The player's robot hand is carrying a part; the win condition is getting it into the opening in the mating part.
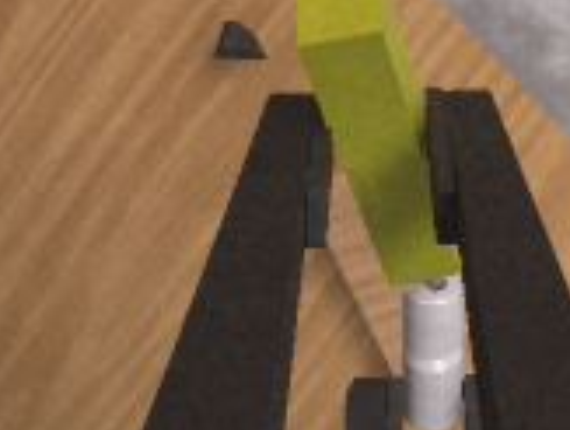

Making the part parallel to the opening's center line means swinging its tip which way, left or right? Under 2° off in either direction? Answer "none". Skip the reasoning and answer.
left
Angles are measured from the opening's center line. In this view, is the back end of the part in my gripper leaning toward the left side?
Yes
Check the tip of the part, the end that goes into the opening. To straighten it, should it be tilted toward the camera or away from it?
Toward the camera
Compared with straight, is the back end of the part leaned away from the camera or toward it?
Toward the camera
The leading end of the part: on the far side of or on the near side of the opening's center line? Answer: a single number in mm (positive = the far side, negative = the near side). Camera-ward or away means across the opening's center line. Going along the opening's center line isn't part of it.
-4.8
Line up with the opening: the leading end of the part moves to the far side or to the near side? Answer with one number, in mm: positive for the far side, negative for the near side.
+4.8
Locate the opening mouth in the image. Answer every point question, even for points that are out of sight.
[432, 280]
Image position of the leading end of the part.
[433, 276]
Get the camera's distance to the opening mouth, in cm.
19.1 cm
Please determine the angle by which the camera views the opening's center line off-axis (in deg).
50
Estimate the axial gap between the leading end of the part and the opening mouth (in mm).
4.6
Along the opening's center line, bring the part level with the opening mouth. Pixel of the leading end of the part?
[433, 304]
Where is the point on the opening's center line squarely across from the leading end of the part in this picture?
[432, 252]
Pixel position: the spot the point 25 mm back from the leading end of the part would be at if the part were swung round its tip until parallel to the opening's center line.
[434, 115]
